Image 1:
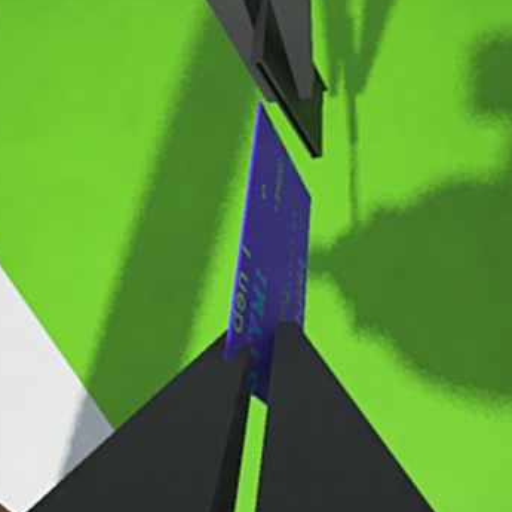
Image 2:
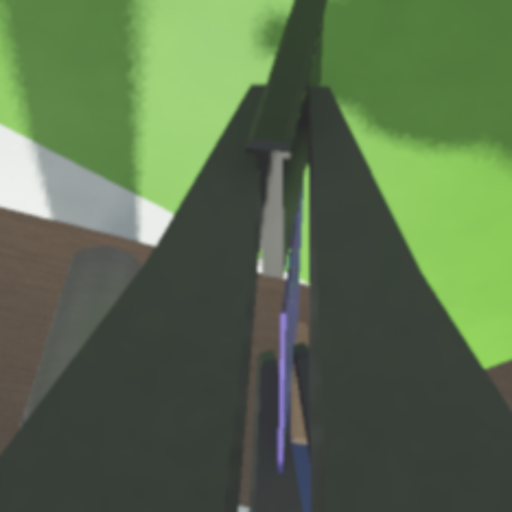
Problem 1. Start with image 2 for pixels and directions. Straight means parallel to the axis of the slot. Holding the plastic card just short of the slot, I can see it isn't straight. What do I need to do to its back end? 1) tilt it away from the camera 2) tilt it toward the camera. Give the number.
1
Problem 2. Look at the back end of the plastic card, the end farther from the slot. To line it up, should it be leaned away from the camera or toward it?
Away
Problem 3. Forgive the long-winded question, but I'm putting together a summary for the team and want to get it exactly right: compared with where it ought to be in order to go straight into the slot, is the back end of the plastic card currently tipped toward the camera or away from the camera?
Toward
